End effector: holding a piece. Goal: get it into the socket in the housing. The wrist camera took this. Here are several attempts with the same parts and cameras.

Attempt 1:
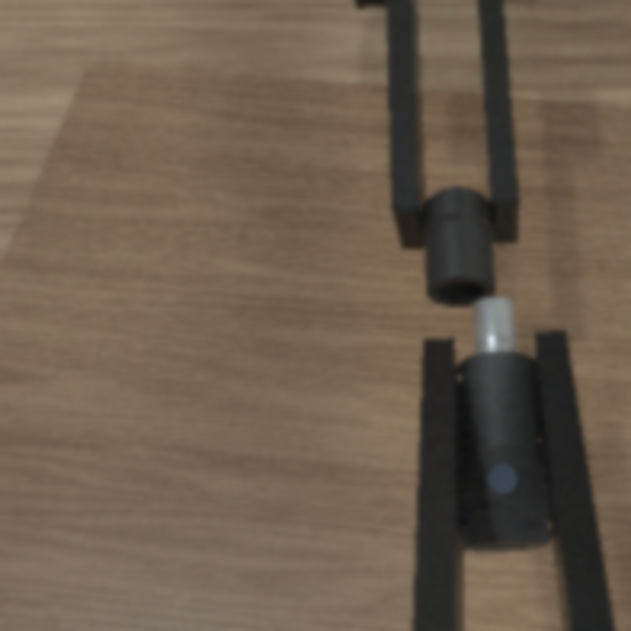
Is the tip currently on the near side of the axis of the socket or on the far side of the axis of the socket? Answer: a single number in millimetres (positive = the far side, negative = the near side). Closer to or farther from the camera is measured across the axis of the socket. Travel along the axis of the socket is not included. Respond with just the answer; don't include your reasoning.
-6

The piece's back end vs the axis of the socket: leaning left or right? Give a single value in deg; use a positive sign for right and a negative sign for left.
-1

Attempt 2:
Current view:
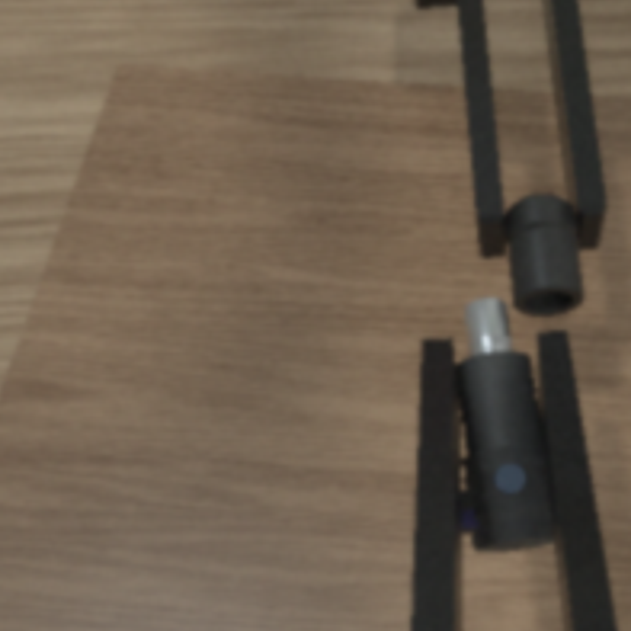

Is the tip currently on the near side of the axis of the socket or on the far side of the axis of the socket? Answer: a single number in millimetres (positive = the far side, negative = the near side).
-3

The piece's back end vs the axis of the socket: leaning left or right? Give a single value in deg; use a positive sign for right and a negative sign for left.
+3

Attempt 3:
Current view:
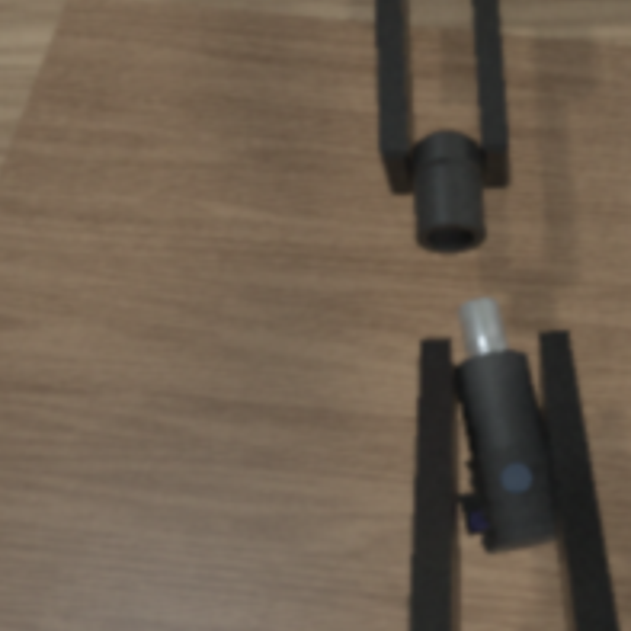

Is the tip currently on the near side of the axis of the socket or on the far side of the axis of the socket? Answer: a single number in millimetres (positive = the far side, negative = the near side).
-1

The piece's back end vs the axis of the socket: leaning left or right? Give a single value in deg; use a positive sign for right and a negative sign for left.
+8

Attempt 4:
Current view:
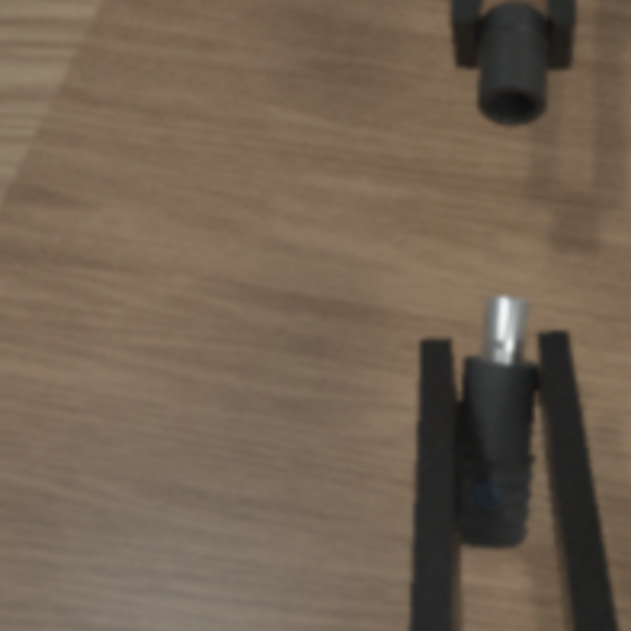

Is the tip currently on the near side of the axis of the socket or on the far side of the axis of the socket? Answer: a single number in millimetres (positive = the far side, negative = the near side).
-4

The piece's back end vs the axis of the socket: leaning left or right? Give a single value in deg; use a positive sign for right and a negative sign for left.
-5

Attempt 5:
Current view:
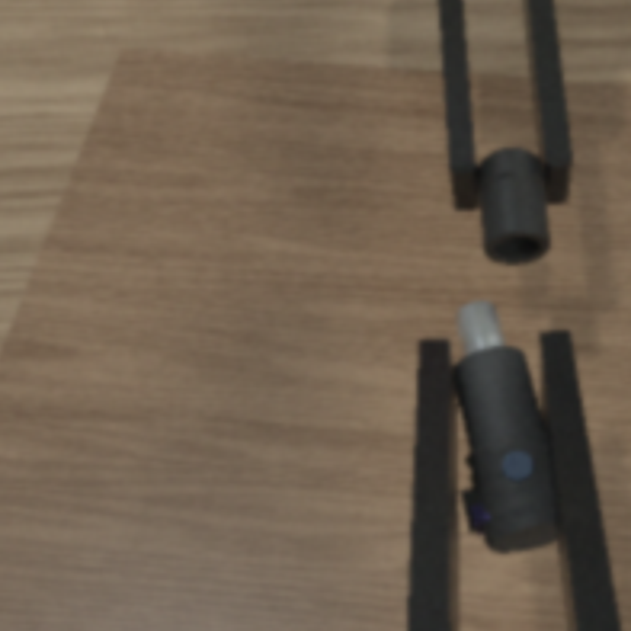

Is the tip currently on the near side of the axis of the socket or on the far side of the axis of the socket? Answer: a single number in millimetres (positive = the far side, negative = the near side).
-6

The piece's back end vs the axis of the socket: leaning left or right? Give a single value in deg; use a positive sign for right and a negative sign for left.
+9

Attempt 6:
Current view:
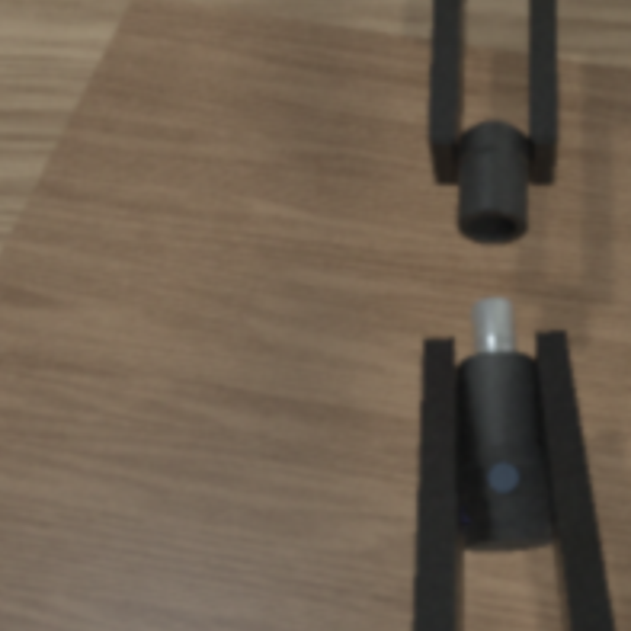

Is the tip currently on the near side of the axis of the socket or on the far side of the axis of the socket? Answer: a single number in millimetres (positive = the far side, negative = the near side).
+3

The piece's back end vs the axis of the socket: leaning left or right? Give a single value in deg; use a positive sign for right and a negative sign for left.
+4

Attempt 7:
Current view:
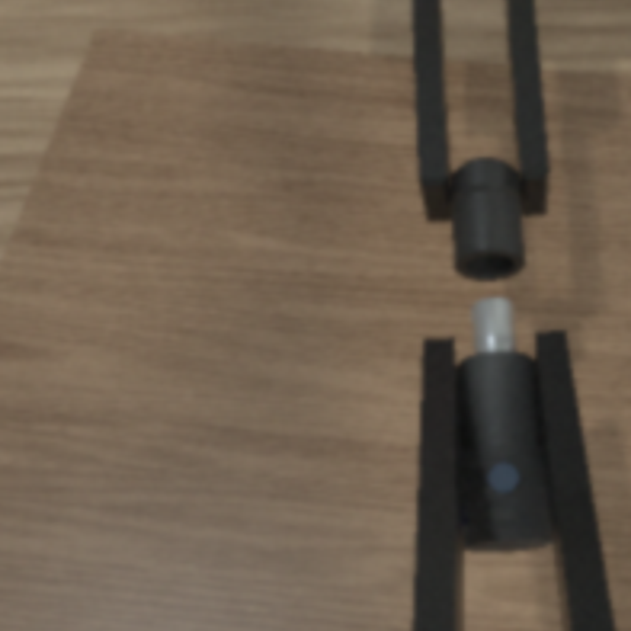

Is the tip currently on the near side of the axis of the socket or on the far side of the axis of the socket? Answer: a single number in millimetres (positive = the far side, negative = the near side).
0

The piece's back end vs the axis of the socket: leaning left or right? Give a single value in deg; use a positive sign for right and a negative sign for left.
0
